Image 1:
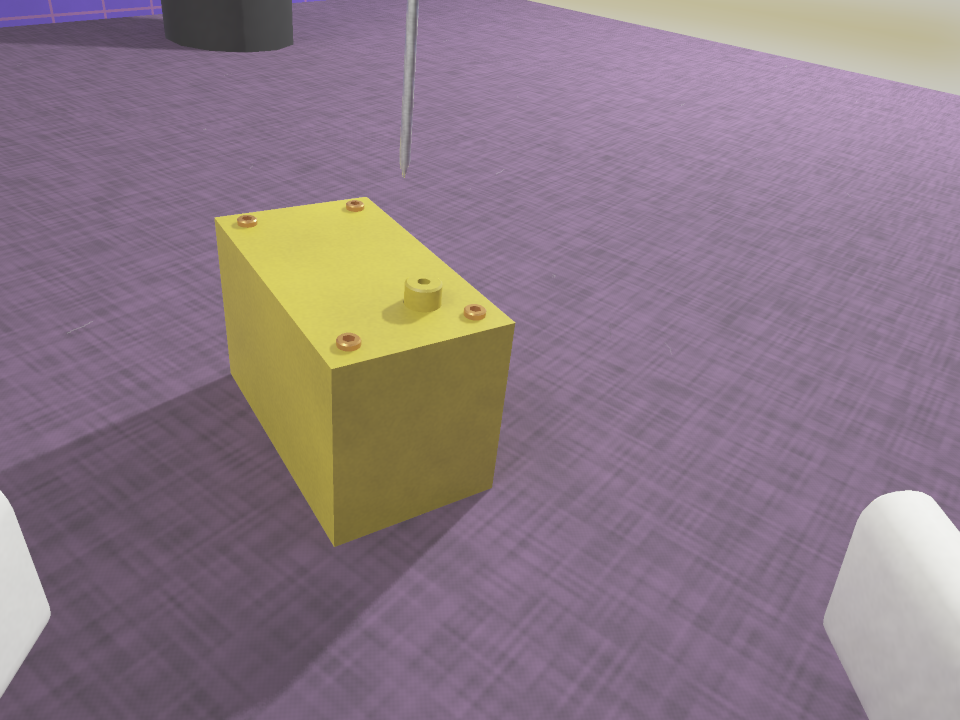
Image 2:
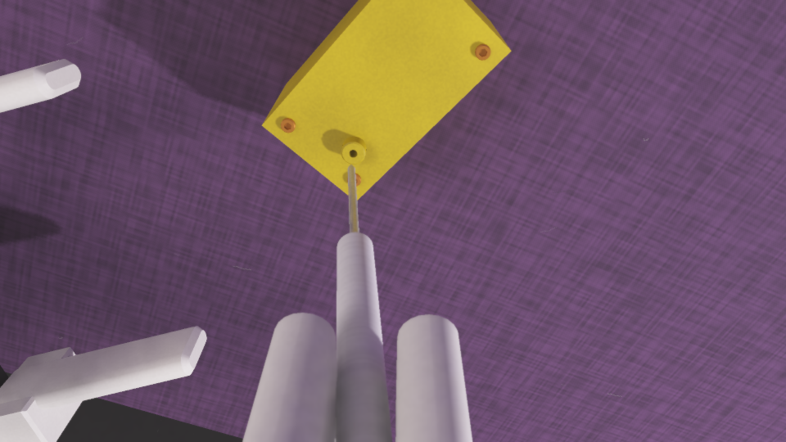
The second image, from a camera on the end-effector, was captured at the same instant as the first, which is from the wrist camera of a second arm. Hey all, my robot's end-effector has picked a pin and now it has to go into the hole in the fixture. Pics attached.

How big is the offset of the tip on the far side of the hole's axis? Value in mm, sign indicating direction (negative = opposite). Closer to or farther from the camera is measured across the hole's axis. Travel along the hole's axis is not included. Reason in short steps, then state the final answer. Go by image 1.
Image 1: tip at (403,178), hole at (423,281)
Image 2: tip at (351,164), hole at (353,153)
Let g be the gap along the axis, d the offset away from image 1's camera, and s the offset to the right in image 1
s ≈ -4.5 mm
In image 1 it looks 17.7 mm out along the axis: 0.88 g + 0.47 d + 0.01 s = 17.7
In image 2 it looks 0.0 mm across the axis (right is positive): 0.88 d + 0.48 s = 0.0
Solving: g = 18.9 mm, d = 2.5 mm
Final answer: 2.5
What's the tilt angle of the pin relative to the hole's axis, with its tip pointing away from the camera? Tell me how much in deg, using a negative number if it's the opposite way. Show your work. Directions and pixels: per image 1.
If it were straight, the pin would be seen about 69° from end-on
It's seen about 75° from end-on
Its back end leans 75 - 69 = 6° away from the camera, so its tip points toward the camera
Final answer: -6
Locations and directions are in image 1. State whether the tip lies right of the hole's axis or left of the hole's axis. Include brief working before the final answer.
Tip at (403,178), hole at (423,281)
Gap along the axis ≈ 18.8 mm
Pushed straight in, it lands at (399,273)
Its miss has a component of 24.4 px left
Scale that way ≈ 5.38 px/mm
Offset = 24.4 / 5.38 = 4.5 mm
Final answer: Left
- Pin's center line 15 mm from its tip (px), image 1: (408,87)
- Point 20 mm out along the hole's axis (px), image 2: (347,184)
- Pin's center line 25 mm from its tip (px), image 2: (353,209)
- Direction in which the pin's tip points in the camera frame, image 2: [-0.09, -0.48, 0.87]
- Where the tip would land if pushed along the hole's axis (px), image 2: (356,137)
